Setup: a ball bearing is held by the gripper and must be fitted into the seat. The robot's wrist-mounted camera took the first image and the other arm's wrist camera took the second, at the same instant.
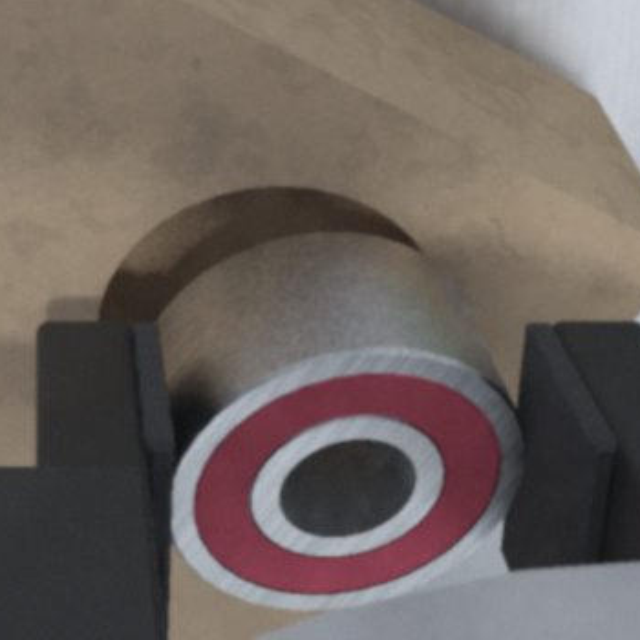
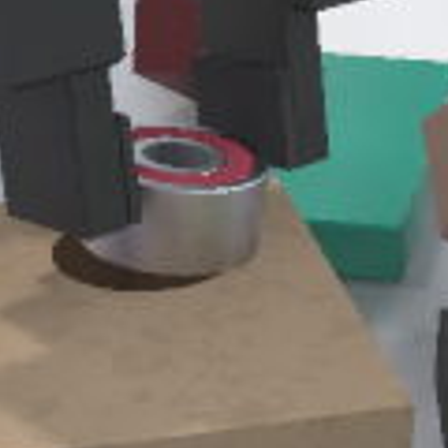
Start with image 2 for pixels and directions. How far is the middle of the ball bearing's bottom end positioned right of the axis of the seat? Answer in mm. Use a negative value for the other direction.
3.0
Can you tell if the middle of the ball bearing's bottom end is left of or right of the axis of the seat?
right
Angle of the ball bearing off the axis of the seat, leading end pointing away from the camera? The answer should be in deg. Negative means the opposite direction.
-1
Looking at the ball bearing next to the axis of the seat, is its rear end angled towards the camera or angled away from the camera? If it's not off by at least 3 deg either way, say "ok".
ok
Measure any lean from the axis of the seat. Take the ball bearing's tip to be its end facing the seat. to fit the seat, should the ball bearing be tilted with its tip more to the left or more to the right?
right
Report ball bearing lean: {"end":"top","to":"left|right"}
{"end":"top","to":"right"}
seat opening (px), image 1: (269, 330)
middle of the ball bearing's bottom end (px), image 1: (304, 364)
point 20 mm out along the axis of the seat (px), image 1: (309, 534)
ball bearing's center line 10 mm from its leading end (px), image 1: (340, 468)
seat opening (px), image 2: (147, 249)
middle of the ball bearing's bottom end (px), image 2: (169, 235)
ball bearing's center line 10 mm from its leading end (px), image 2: (176, 167)
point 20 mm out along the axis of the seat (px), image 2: (141, 111)
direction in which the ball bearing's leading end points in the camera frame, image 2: [-0.15, 0.91, 0.38]
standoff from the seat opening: 1.8 mm
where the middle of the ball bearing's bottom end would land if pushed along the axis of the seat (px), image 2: (169, 247)
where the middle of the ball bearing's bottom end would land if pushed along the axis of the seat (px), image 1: (301, 348)
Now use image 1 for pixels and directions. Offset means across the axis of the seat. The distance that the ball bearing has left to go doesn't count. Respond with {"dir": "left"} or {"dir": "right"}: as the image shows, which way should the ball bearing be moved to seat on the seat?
{"dir": "left"}
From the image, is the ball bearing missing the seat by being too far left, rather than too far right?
No
